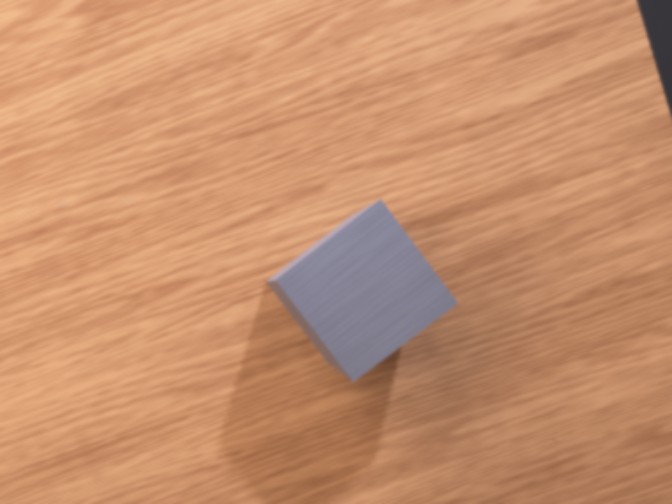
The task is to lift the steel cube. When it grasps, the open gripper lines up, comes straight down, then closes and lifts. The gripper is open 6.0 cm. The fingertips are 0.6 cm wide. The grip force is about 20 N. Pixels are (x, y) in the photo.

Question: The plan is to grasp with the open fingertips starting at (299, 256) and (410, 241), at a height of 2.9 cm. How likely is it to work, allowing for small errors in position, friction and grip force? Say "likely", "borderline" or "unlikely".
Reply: unlikely
